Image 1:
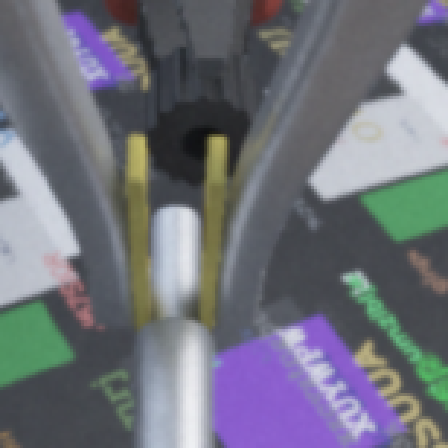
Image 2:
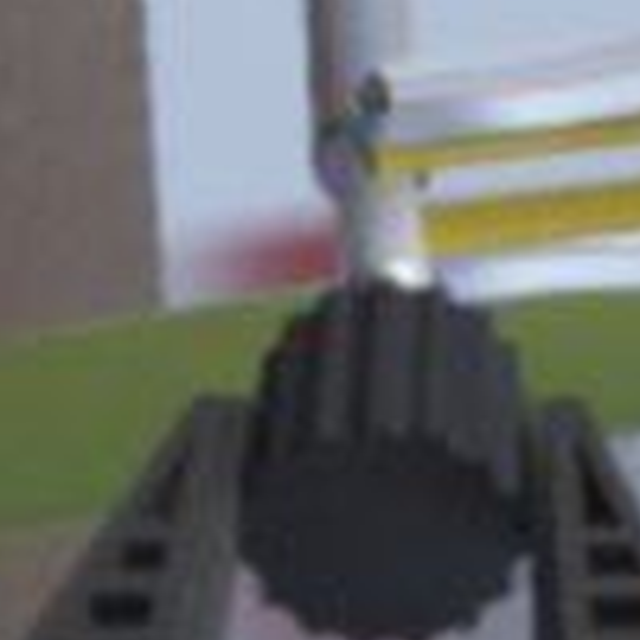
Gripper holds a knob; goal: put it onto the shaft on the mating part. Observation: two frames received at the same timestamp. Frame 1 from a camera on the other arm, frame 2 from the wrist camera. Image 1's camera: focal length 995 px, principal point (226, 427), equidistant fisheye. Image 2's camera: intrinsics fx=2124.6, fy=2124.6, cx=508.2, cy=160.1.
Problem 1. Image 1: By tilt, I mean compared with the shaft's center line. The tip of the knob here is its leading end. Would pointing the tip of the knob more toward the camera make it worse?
Yes
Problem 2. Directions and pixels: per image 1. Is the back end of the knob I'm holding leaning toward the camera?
No.
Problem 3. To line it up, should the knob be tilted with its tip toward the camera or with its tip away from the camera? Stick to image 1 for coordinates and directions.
Tilt it 5° with its tip away from the camera.
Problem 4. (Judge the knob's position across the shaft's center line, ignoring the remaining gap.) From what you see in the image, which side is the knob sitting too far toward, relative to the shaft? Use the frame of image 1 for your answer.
The right
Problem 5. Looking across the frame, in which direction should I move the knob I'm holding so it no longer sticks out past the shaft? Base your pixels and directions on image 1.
To the left.
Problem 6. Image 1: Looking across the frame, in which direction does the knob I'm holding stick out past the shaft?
To the right.
